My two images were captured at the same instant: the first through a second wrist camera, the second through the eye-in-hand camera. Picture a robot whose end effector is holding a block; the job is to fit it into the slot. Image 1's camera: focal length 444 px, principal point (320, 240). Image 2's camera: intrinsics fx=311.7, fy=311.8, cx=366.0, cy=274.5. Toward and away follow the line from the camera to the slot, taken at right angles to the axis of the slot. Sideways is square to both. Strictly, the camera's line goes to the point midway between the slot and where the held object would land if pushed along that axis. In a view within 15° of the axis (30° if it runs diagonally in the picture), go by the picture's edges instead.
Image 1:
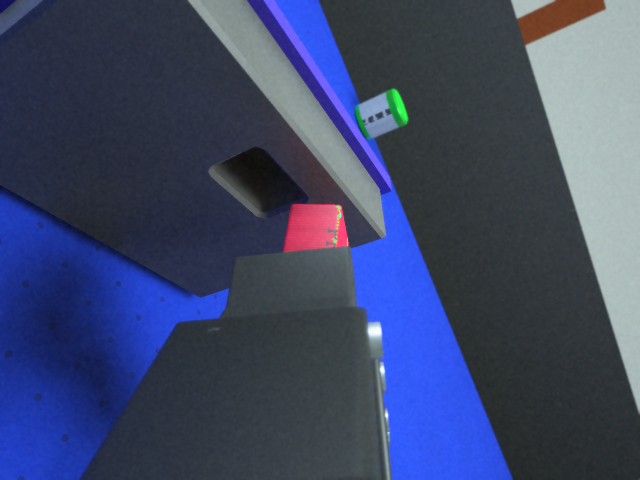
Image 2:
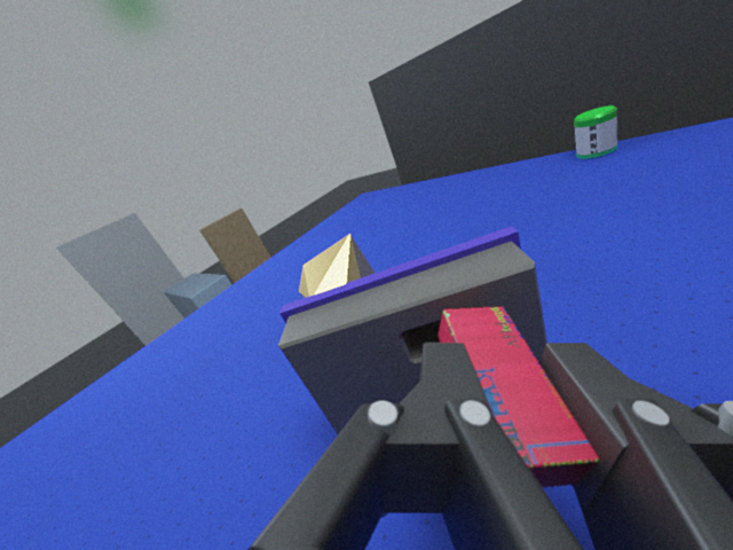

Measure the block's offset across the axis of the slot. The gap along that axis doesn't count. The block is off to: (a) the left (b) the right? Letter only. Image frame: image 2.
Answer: b

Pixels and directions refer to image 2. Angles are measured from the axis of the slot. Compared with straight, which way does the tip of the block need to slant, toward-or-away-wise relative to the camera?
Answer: Away from the camera

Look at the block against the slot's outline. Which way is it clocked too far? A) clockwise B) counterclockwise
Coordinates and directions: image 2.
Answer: A

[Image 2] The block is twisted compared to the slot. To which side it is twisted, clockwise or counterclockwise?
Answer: Clockwise

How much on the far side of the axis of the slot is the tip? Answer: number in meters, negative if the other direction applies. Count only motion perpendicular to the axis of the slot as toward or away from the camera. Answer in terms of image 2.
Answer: -0.0086
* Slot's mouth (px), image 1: (260, 186)
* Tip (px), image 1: (321, 225)
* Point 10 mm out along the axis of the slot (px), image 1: (258, 221)
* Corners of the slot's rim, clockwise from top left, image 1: (210, 171), (258, 148), (306, 200), (262, 217)
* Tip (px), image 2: (469, 321)
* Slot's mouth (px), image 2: (434, 340)
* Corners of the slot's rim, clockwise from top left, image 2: (401, 334), (458, 316), (468, 345), (412, 361)
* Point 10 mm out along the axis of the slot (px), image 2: (441, 361)
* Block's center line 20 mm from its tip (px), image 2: (498, 381)
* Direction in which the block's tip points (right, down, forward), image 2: [-0.08, -0.59, 0.80]
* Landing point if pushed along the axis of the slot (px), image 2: (463, 307)
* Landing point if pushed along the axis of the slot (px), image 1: (320, 200)
